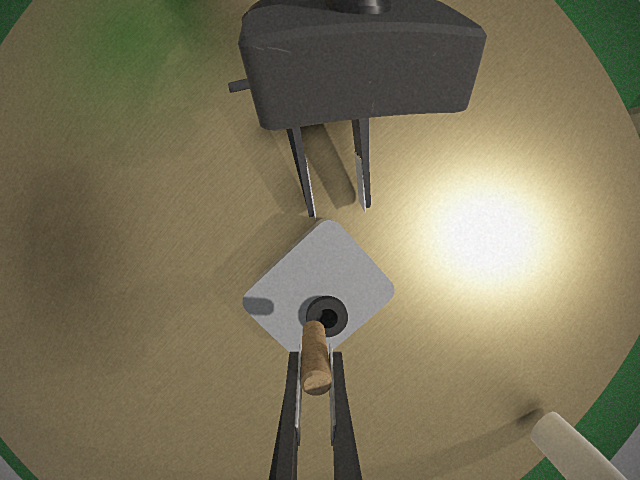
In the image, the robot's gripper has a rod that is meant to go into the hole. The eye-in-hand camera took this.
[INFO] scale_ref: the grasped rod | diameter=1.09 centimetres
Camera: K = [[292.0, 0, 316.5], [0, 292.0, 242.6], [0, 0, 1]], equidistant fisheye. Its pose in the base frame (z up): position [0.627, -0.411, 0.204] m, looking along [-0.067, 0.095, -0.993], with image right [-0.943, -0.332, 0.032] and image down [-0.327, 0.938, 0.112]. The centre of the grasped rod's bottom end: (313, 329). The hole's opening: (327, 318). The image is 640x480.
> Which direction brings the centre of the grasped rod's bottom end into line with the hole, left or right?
Right

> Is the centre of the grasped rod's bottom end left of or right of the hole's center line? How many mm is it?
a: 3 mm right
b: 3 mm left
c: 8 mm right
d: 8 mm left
d

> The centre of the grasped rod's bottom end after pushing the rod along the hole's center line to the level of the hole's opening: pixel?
(312, 313)

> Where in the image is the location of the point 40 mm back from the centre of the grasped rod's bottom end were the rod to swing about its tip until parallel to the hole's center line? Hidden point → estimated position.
(315, 371)

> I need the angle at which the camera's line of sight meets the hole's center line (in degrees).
22 deg

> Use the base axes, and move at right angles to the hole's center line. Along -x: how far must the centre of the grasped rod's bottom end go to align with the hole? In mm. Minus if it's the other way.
+9

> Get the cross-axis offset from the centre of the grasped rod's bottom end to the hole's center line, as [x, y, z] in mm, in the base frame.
[-9.3, 0.7, 0.0]

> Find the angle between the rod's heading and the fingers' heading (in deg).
22 deg

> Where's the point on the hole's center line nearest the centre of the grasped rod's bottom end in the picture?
(330, 336)

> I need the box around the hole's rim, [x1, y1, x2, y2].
[316, 308, 337, 328]

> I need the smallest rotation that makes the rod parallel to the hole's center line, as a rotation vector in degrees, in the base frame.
[0, 0, 0]

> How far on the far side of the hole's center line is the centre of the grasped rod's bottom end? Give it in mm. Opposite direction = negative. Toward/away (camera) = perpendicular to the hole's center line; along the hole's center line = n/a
-5

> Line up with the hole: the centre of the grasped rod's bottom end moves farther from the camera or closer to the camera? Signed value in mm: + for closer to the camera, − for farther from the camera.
-5
